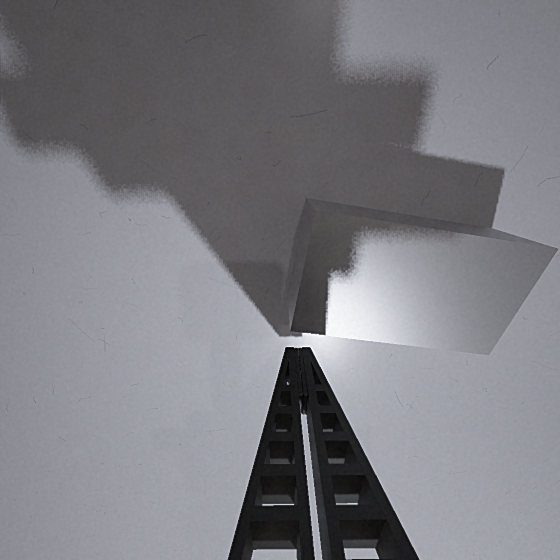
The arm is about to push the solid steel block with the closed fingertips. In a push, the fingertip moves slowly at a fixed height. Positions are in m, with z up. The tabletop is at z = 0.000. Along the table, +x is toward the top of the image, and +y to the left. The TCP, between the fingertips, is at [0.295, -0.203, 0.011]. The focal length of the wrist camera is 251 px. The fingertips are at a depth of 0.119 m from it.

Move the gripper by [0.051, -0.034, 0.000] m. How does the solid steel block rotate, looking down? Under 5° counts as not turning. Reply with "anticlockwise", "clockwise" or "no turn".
clockwise
